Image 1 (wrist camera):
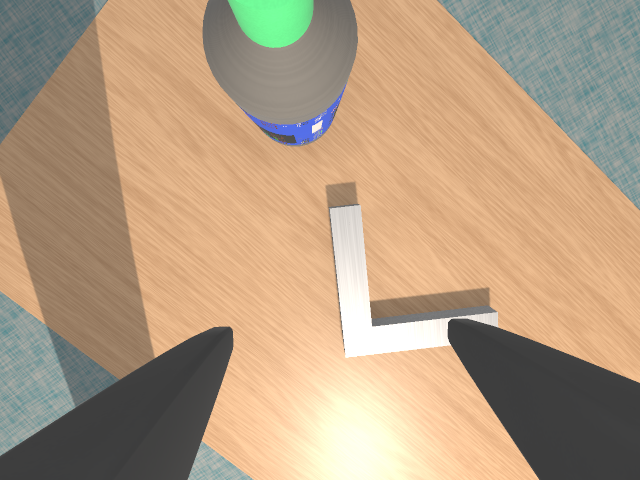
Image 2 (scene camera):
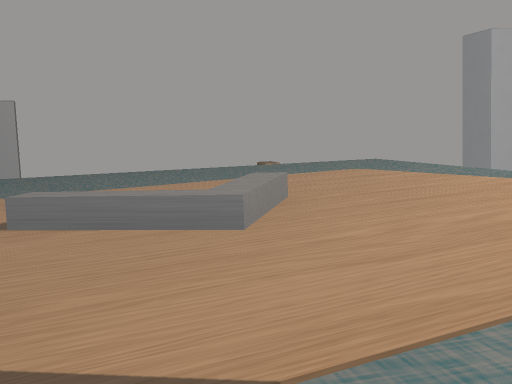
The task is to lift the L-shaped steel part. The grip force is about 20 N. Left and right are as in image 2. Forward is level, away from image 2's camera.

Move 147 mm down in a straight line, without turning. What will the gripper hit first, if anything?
Nothing
